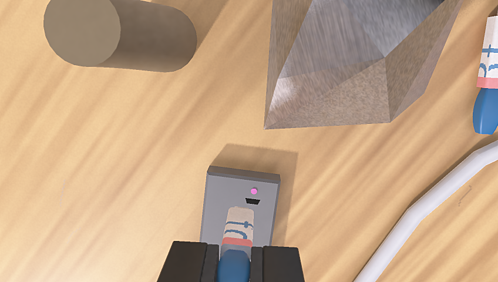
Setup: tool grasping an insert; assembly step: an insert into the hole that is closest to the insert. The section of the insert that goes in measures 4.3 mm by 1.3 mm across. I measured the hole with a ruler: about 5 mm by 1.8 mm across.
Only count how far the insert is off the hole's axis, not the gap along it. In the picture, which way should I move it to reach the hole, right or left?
right

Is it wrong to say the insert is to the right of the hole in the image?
Yes

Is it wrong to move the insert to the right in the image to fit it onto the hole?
No

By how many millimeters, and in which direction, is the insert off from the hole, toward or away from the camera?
2.2 mm toward the camera
